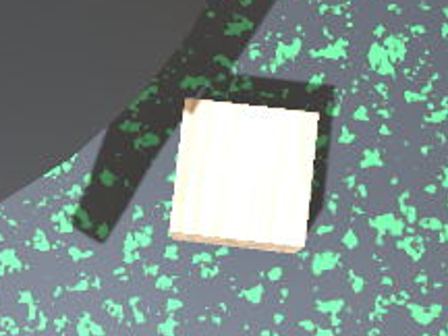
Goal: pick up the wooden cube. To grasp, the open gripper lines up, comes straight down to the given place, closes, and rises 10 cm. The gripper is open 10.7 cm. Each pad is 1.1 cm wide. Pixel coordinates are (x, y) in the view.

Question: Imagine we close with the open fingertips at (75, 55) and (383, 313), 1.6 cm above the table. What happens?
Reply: It's held firmly, and lifts cleanly.
